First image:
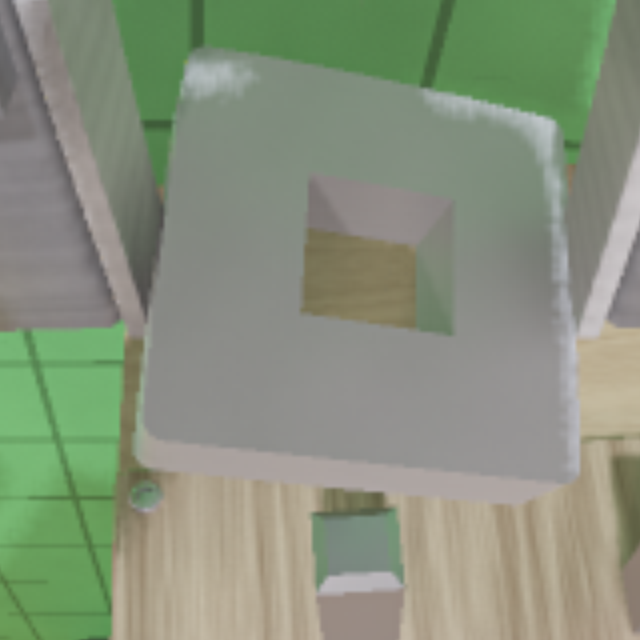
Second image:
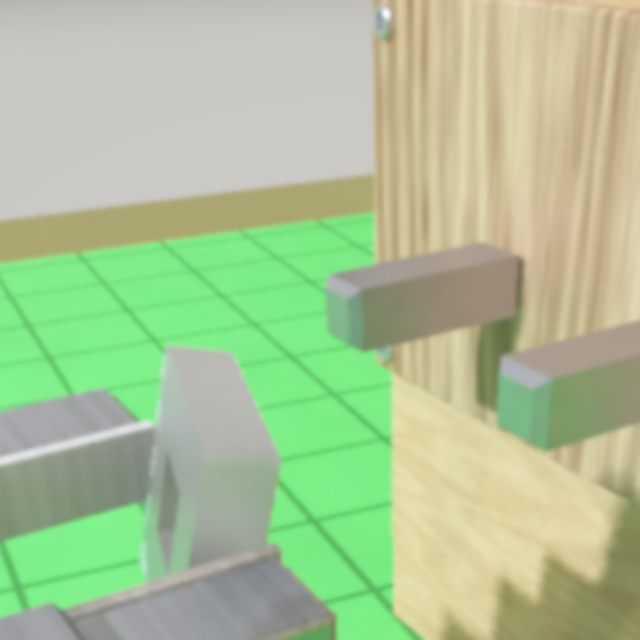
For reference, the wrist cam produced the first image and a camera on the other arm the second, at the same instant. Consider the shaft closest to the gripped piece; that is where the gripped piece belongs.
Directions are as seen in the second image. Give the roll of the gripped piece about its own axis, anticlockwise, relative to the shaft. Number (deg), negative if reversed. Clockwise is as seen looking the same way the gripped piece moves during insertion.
-4
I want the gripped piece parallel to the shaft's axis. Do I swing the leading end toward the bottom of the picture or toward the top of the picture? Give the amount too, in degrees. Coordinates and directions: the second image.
19° up
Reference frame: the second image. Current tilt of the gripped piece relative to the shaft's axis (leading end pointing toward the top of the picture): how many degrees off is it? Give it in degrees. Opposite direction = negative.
-19
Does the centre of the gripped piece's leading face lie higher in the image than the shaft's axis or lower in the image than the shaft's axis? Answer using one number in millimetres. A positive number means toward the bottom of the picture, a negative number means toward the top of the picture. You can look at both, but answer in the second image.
3.4
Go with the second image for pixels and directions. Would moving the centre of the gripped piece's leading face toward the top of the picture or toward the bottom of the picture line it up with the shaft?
Up
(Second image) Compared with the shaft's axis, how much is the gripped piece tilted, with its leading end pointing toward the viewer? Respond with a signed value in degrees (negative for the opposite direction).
8
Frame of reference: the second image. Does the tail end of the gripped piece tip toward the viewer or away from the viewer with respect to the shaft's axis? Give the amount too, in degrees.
8° away
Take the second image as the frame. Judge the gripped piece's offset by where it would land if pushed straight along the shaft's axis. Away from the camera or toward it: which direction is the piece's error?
Away from the camera.
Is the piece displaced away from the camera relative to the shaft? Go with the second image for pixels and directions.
Yes
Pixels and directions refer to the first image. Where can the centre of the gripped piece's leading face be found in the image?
(348, 297)
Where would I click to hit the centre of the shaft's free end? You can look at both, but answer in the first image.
(357, 544)
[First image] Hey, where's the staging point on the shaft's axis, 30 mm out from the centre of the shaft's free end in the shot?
(354, 414)
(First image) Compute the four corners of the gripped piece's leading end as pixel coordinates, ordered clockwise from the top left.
(175, 104), (520, 169), (529, 507), (131, 468)
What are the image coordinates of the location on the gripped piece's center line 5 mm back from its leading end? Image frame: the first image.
(368, 270)
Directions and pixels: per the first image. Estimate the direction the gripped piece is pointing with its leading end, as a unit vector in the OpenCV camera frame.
[-0.29, 0.24, 0.93]
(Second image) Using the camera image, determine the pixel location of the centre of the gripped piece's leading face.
(235, 516)
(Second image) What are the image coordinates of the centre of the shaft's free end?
(514, 406)
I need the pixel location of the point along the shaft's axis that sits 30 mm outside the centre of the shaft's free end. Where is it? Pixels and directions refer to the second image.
(316, 463)
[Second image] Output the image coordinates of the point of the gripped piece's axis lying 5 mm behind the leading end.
(193, 514)
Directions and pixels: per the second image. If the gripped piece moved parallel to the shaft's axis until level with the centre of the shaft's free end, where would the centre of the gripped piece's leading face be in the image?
(512, 433)
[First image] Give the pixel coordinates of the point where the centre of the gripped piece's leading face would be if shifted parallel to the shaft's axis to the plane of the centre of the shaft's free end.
(353, 513)
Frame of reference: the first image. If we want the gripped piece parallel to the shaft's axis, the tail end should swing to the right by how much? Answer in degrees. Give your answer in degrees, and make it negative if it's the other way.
-17
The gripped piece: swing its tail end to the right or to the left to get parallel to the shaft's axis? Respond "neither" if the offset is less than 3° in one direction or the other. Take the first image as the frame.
Left
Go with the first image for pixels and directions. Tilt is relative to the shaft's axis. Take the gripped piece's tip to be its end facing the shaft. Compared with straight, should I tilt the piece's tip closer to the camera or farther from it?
Closer to the camera.
